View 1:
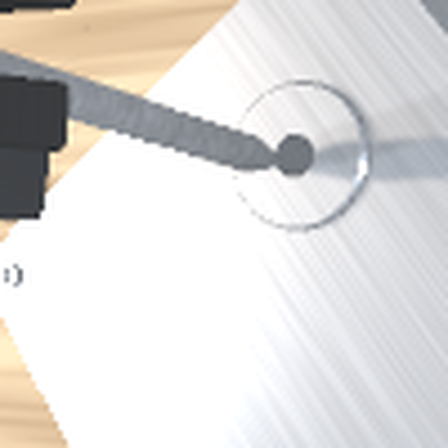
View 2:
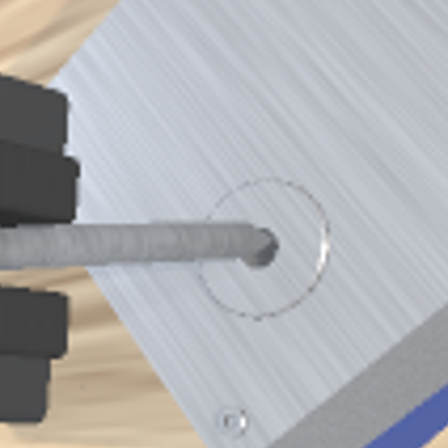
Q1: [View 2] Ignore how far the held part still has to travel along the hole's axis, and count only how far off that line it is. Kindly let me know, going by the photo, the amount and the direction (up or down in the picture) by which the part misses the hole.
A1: Up, 1.4 mm

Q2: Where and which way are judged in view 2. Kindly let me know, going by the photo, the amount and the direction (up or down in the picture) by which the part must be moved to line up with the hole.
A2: Down, 1.4 mm

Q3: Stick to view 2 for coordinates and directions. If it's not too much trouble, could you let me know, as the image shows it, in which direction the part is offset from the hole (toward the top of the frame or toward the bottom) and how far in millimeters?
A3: Toward the top of the frame, 1.4 mm

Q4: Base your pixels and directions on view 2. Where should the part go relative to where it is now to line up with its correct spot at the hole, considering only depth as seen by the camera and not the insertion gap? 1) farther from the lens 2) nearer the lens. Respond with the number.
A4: 1

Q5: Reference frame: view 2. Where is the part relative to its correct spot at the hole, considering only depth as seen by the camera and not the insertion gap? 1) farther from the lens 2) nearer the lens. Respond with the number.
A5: 2

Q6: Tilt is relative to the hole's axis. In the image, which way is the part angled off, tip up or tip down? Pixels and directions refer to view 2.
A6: Tip up

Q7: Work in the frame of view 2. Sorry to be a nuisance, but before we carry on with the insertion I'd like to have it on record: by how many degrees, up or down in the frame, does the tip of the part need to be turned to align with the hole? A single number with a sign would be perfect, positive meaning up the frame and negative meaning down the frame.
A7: -7°
